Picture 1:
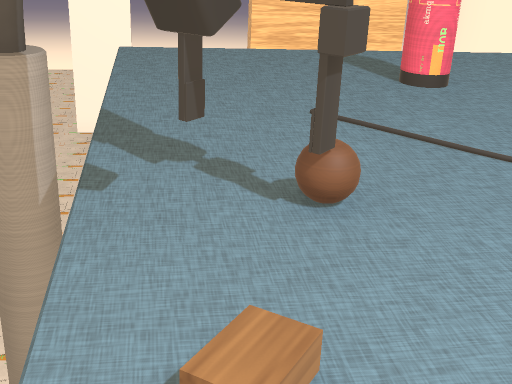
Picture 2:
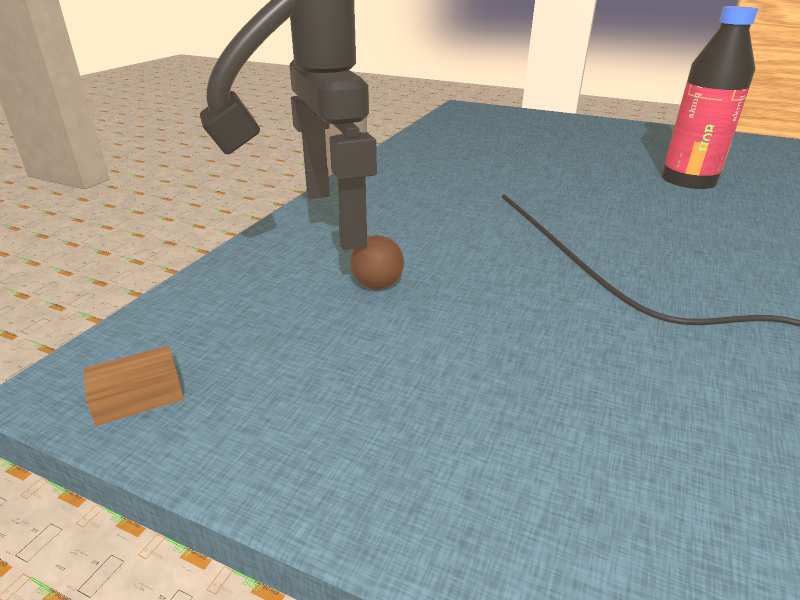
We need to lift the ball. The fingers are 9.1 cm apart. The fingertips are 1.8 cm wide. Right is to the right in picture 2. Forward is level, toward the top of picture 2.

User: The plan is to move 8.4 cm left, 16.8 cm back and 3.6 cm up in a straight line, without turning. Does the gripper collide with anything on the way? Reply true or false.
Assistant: false
